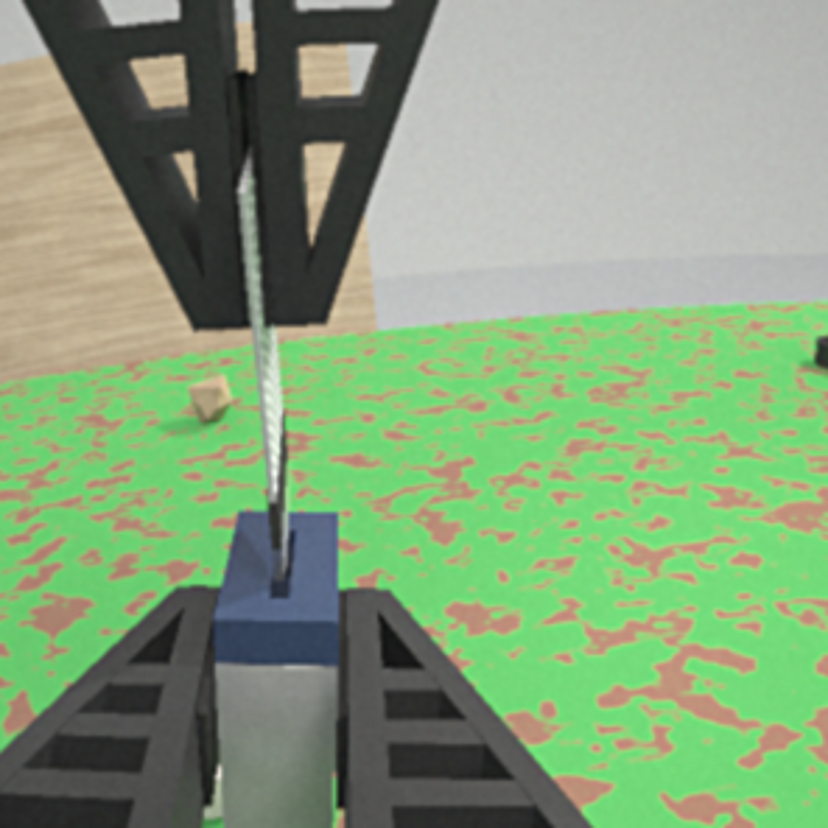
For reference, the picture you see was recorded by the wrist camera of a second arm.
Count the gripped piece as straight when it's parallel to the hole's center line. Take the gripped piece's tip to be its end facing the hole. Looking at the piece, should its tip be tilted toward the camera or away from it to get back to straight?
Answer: toward
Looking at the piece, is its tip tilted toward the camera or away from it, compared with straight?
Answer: away
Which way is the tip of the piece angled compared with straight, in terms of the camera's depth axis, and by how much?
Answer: Away from the camera, 15°
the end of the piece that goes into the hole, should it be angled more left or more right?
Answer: left
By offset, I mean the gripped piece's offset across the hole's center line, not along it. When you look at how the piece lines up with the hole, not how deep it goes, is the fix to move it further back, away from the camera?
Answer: No
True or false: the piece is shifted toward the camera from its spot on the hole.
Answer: False
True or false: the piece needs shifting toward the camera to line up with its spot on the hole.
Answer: True
